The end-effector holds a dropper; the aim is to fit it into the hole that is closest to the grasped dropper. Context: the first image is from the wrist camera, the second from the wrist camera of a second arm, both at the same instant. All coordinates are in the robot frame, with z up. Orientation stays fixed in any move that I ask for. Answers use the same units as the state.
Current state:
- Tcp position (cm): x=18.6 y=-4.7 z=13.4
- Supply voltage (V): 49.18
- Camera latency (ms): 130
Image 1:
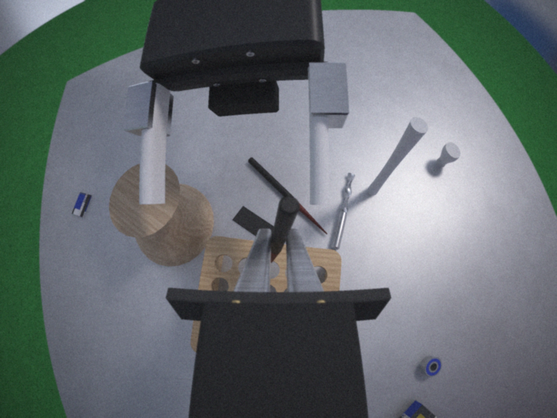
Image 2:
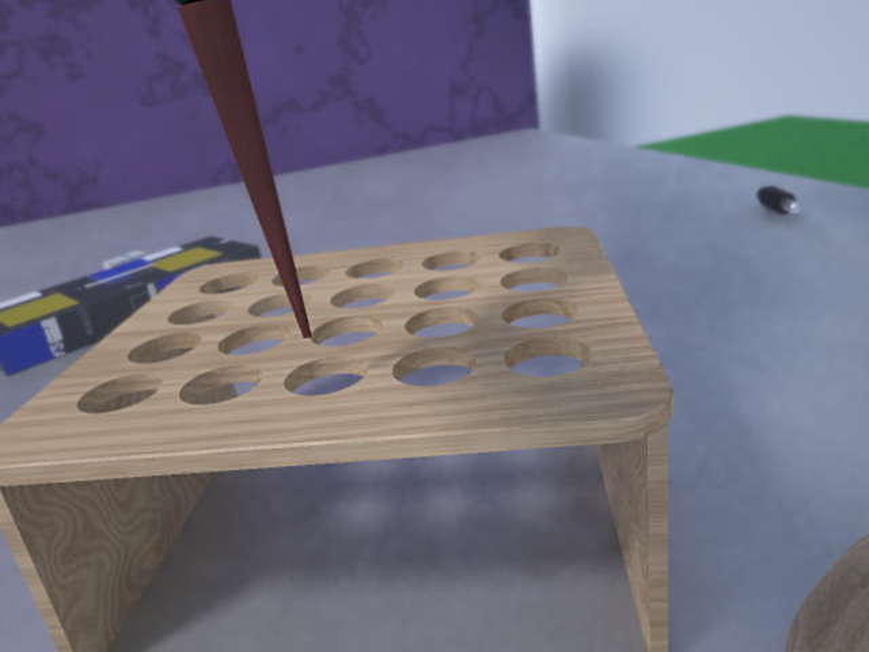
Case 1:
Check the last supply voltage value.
49.18 V
